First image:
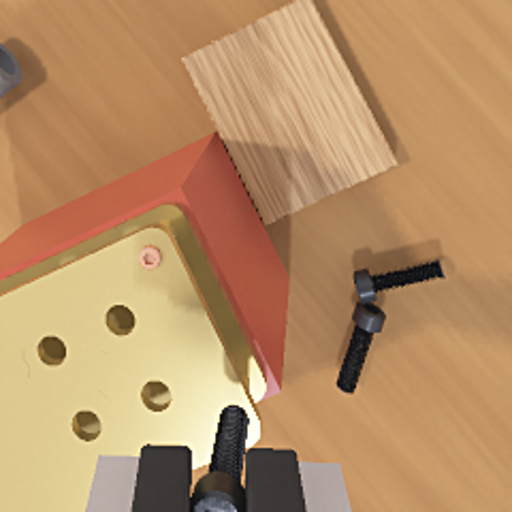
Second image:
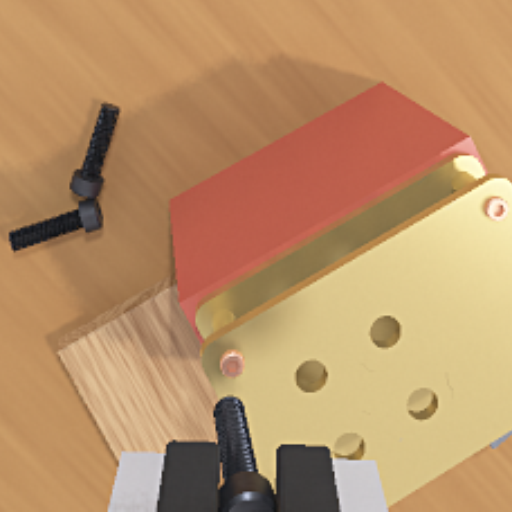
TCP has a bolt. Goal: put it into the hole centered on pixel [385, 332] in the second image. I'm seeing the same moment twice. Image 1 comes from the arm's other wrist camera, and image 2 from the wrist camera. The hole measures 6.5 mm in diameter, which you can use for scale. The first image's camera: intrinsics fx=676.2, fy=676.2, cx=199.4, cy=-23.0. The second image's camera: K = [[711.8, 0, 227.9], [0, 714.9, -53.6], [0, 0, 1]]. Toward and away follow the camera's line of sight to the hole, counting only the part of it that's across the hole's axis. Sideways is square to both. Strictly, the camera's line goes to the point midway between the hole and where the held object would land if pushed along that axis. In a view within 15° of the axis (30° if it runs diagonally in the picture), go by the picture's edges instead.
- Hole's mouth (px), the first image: (86, 425)
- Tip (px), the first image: (234, 418)
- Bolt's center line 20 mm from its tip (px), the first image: (220, 495)
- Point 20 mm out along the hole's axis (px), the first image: (50, 496)
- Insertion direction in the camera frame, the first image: [0.16, 0.01, 0.99]
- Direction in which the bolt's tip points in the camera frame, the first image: [0.16, 0.01, 0.99]
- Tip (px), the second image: (228, 410)
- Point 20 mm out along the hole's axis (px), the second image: (425, 397)
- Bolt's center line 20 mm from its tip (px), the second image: (244, 495)
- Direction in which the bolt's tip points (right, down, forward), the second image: [-0.12, -0.02, 0.99]
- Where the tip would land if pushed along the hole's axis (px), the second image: (225, 388)
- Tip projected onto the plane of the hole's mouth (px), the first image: (238, 398)
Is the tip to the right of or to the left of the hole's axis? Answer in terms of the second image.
Left
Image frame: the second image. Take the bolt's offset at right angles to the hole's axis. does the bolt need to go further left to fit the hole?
no
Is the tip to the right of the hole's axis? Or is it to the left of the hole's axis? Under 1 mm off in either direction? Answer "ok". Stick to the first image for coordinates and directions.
Right
